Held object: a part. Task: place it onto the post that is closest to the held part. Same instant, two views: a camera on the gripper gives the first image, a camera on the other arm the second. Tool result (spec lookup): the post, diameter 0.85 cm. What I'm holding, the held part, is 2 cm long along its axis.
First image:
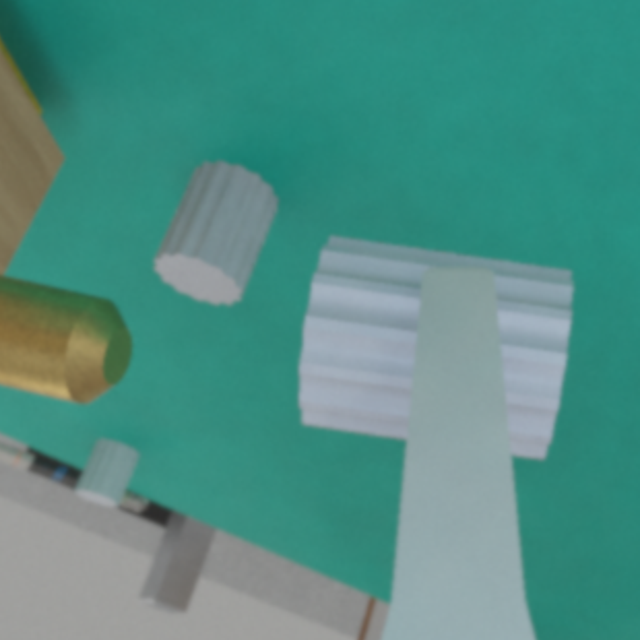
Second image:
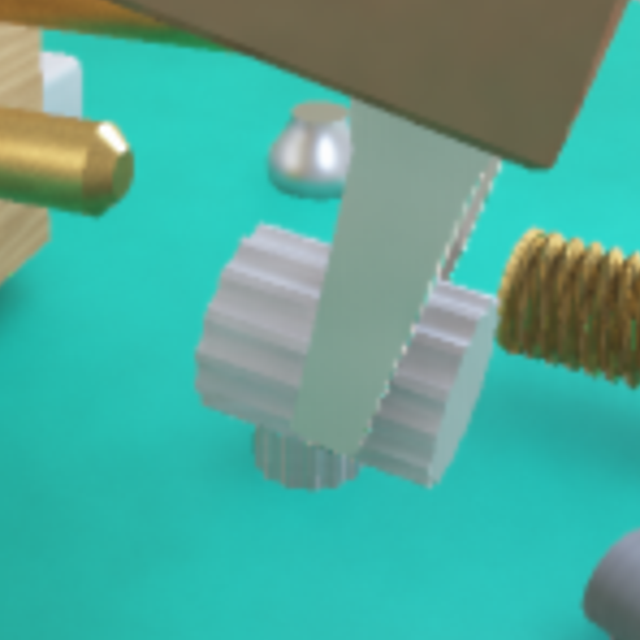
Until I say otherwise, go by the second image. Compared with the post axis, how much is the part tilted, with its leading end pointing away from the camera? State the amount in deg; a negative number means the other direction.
0.2

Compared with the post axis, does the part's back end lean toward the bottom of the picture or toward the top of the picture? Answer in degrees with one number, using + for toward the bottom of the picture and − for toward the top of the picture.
7.7

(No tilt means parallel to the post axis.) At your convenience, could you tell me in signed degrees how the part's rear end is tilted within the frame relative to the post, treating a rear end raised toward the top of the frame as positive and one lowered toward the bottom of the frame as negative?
-7.7°

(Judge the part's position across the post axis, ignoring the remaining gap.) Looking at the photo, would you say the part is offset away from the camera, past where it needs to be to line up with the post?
No
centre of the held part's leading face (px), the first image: [320, 331]
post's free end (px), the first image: [118, 356]
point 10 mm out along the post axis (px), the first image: [238, 384]
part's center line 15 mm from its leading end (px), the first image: [493, 356]
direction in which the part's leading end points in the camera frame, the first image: [-0.99, -0.14, 0.01]
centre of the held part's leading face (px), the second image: [238, 315]
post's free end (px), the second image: [123, 173]
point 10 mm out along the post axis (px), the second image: [228, 191]
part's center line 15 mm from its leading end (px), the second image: [403, 372]
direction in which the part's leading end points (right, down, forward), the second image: [-0.89, -0.26, 0.38]
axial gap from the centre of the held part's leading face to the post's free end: 13.1 mm
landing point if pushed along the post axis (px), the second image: [98, 287]
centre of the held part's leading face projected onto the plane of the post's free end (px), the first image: [177, 299]

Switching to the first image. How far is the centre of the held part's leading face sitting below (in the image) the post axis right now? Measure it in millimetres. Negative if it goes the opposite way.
-5.7

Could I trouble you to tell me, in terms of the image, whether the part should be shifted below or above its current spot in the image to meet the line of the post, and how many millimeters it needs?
Below, 5.7 mm
